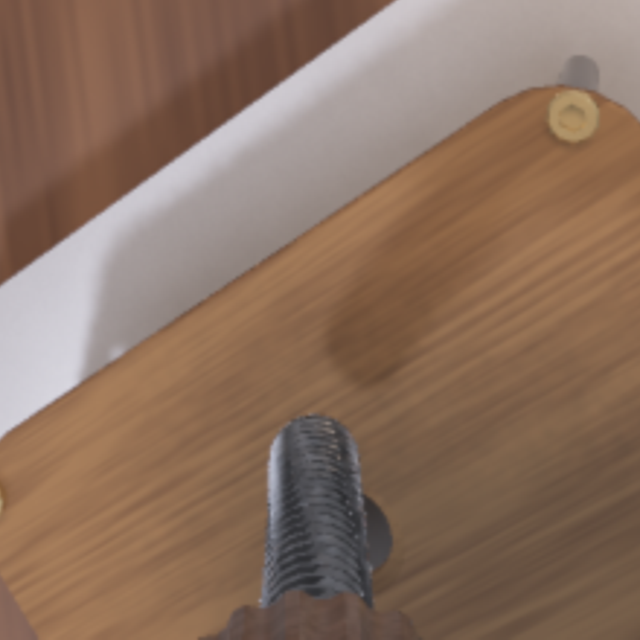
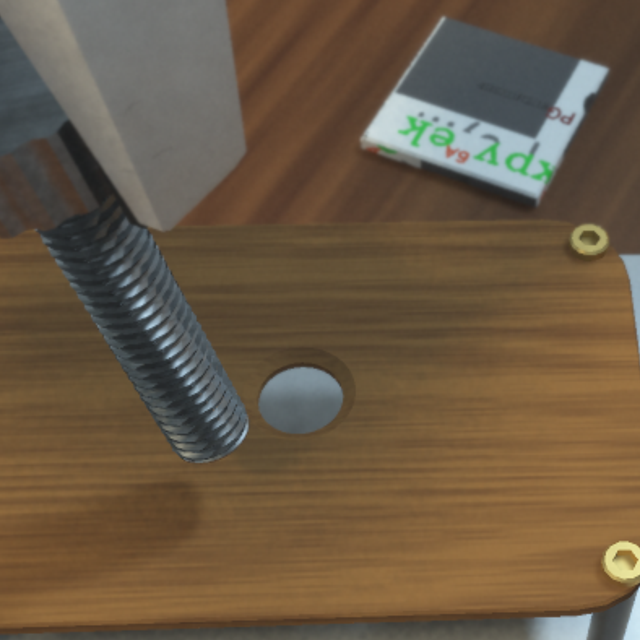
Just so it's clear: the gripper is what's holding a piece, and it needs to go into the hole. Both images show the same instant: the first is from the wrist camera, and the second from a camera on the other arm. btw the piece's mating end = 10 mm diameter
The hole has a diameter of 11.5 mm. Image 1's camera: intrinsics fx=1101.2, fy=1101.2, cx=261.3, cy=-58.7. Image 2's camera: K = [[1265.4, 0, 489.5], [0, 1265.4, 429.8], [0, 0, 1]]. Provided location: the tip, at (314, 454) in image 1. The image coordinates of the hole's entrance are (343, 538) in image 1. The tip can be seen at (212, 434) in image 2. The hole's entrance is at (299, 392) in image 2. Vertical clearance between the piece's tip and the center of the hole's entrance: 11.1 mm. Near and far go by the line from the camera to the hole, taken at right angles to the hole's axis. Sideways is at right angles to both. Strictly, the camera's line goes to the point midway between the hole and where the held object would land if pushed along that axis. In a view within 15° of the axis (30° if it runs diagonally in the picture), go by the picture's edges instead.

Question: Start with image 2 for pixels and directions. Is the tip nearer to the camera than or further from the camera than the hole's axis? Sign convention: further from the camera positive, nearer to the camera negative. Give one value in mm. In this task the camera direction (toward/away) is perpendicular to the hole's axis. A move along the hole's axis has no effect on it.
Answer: -10.5
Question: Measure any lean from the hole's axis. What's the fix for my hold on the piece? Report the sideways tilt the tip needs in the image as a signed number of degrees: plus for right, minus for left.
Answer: -10°
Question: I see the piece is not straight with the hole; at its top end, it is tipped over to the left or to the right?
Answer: It is tipped to the left.
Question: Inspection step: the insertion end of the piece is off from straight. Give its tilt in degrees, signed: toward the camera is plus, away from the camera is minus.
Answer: 12°
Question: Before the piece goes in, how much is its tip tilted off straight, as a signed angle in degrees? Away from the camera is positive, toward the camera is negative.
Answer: -12°
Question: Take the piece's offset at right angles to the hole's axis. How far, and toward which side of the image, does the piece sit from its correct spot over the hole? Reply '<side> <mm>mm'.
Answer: left 11.8mm
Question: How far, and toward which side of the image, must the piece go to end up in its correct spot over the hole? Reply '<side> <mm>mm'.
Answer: right 11.8mm
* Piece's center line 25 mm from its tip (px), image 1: (317, 596)
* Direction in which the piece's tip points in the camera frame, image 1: [0.04, -0.04, 1.00]
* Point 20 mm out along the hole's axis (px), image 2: (282, 301)
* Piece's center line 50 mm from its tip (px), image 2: (12, 89)
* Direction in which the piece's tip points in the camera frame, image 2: [0.20, 0.63, 0.75]
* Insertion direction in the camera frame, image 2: [-0.02, 0.53, 0.85]
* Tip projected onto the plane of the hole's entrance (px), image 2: (226, 479)
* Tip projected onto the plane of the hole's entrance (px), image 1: (338, 410)
